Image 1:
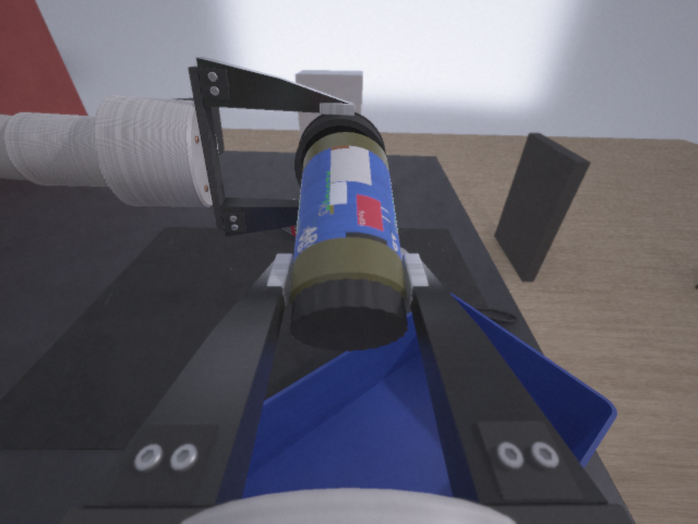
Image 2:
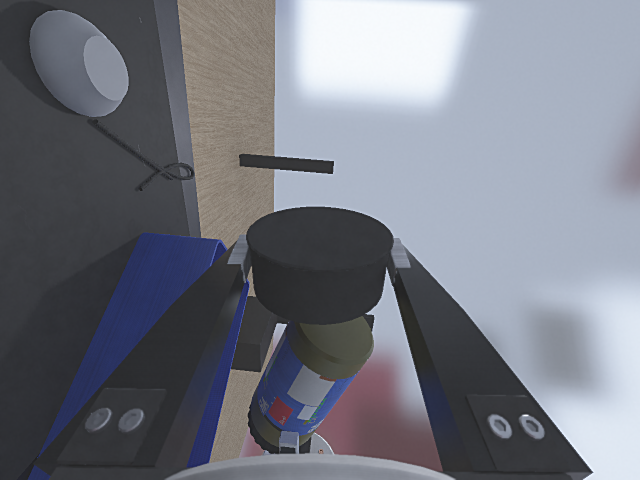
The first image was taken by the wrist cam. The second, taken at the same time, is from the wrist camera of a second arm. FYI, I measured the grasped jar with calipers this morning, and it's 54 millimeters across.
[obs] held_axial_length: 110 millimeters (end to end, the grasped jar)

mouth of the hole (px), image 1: (341, 169)
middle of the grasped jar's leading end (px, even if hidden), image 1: (345, 168)
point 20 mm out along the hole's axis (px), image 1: (340, 178)
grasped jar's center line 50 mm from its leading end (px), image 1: (346, 227)
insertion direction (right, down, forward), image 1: [-0.01, -0.57, 0.82]
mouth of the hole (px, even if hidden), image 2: (318, 279)
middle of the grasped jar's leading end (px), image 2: (336, 323)
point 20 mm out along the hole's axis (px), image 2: (317, 308)
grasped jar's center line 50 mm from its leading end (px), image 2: (306, 372)
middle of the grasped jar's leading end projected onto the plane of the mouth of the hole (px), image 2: (339, 277)
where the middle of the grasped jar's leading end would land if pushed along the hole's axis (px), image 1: (346, 154)

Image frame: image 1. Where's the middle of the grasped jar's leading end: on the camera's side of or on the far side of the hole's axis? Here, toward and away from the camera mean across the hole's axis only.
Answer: camera's side

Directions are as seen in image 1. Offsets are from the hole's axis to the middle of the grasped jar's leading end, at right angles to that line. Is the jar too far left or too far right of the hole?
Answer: right

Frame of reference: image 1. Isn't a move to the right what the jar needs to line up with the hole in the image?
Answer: No

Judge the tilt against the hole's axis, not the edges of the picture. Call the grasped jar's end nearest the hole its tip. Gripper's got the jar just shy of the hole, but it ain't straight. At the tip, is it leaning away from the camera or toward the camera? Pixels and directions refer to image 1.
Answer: Toward

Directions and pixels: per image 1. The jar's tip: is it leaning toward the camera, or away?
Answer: toward

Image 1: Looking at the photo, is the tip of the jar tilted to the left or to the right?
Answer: To the left.

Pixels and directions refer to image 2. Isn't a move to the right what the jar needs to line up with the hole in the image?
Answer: No

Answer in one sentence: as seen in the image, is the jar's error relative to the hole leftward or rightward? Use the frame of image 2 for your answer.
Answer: Its error is rightward.
